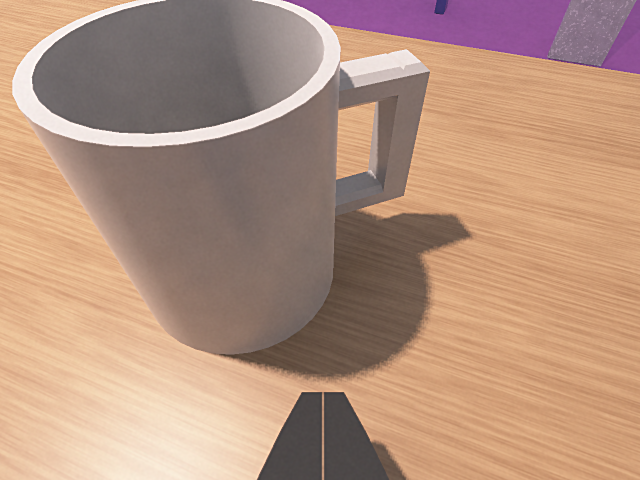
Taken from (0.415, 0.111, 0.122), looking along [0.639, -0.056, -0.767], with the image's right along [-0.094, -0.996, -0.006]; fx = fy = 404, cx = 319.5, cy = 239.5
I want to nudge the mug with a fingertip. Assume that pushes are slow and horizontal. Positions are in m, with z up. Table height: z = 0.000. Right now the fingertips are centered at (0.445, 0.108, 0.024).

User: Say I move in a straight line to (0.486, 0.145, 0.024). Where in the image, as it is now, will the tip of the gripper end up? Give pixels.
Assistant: (183, 277)

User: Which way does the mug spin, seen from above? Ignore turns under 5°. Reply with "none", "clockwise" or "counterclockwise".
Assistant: clockwise

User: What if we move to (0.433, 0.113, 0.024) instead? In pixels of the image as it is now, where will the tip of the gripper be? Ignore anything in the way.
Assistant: (305, 470)

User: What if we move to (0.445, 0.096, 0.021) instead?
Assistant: (373, 411)

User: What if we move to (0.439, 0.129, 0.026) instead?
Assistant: (230, 445)

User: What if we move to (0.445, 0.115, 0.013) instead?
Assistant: (297, 428)
